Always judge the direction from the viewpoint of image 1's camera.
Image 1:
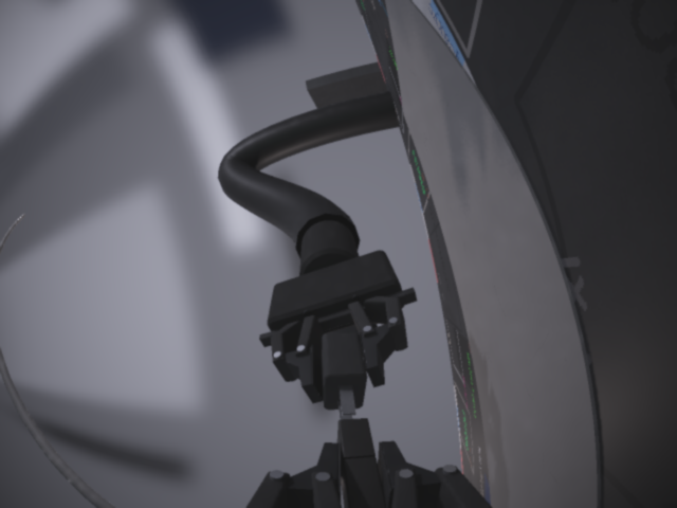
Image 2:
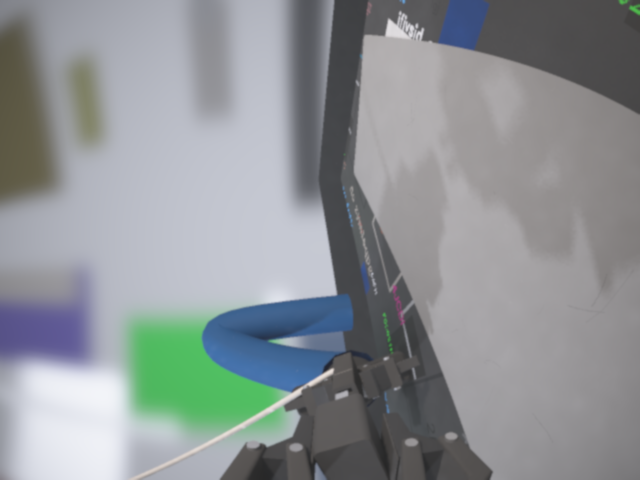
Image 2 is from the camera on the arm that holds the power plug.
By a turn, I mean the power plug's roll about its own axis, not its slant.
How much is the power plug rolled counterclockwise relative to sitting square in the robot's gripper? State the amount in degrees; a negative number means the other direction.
-21
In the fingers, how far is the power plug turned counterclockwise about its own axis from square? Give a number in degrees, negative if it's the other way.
-21
